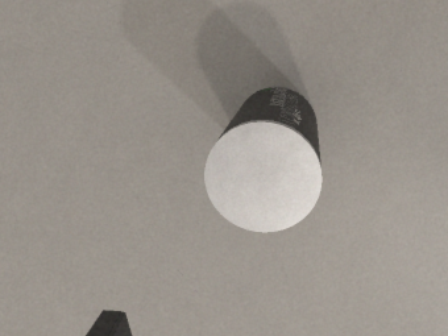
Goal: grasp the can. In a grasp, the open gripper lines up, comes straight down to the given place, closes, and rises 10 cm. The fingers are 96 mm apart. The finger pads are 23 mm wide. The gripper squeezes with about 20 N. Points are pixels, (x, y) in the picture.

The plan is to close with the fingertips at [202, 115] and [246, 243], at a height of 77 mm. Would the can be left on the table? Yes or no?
Yes
